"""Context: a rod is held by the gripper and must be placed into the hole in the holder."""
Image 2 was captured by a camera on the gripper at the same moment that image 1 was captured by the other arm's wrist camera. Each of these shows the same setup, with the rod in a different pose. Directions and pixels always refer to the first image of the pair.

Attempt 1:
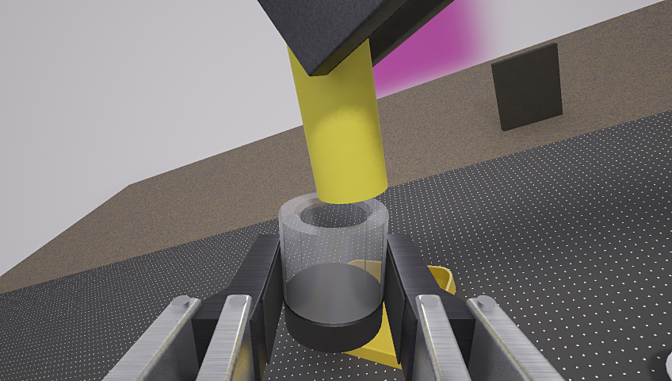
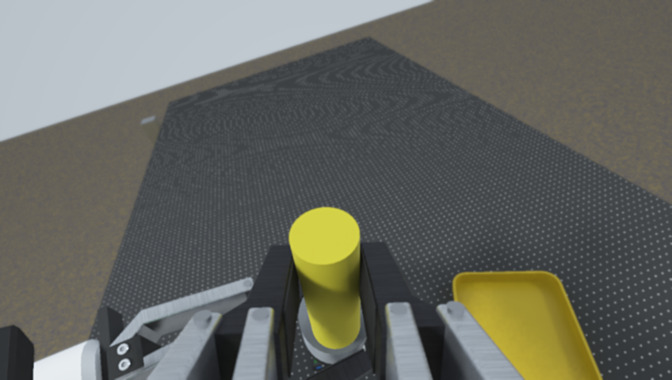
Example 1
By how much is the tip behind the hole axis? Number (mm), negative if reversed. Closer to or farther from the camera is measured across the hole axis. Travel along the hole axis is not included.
-2

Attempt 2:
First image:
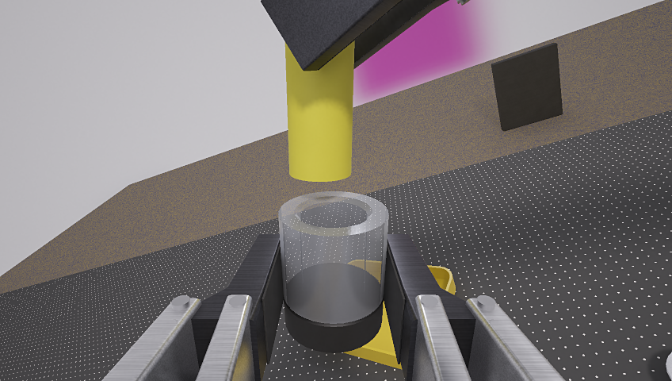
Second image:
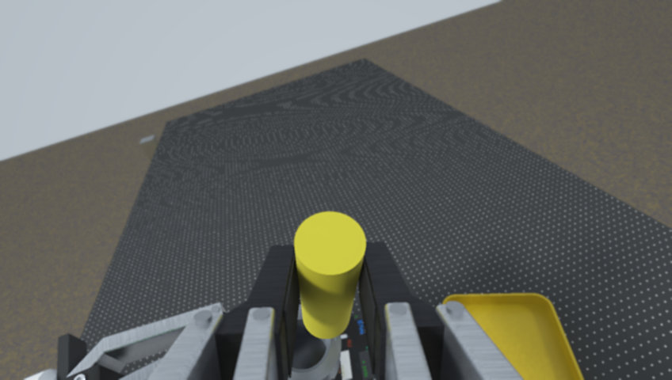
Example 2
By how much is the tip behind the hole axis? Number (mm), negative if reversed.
16

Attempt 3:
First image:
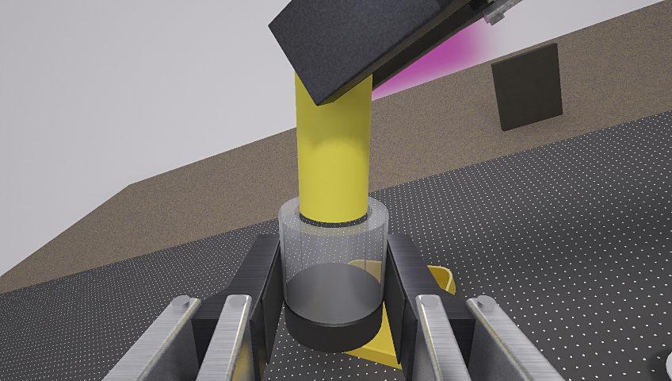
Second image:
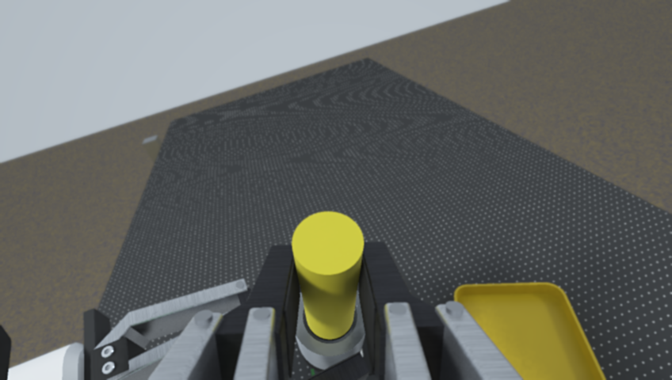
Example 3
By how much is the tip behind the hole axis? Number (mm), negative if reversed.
0

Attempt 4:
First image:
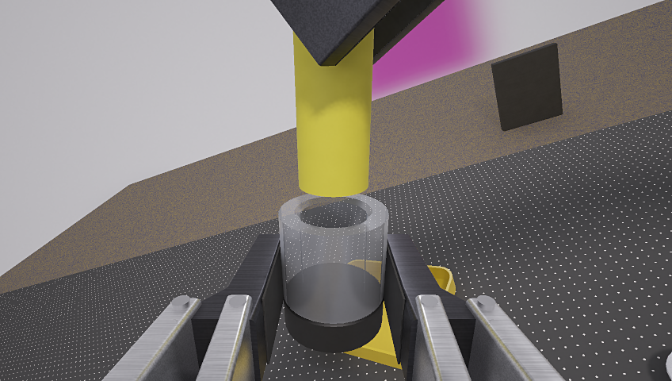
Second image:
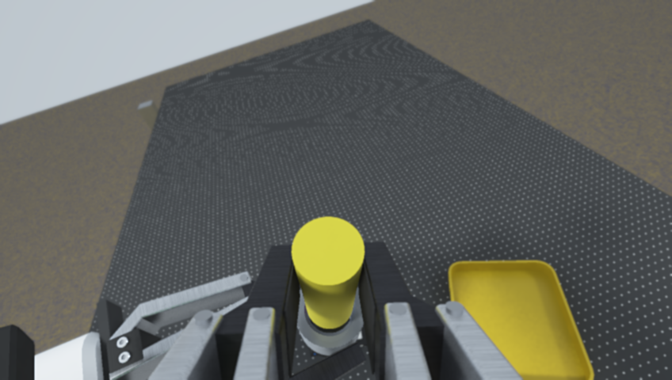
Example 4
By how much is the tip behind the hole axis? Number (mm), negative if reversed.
0

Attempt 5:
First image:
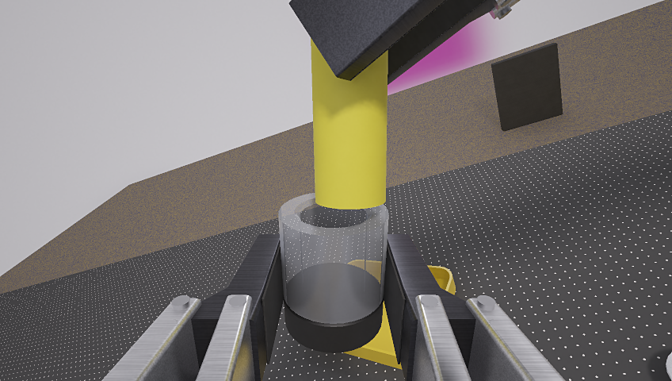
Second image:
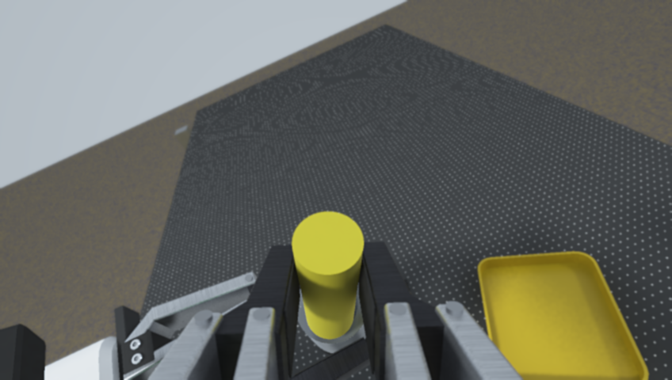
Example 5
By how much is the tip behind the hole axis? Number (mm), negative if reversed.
-3

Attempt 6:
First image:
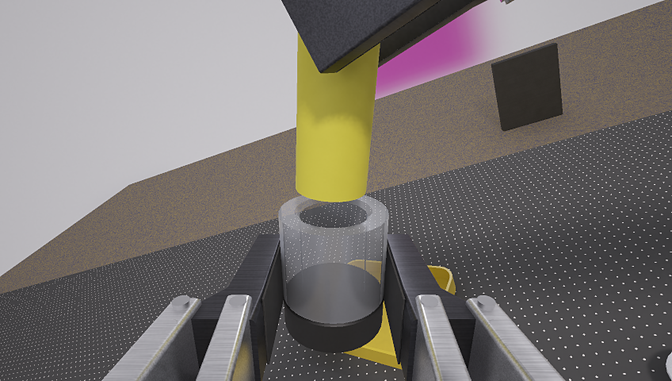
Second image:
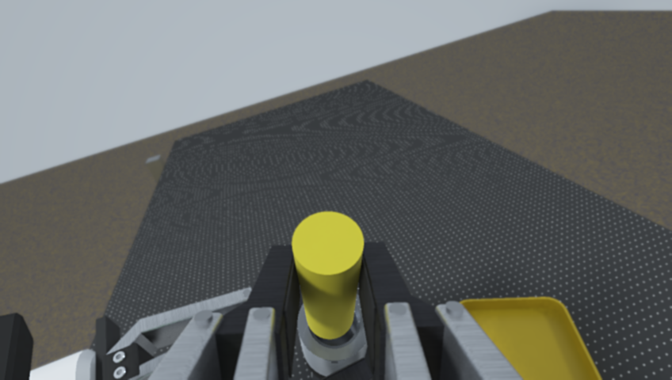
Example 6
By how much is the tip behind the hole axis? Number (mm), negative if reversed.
-2
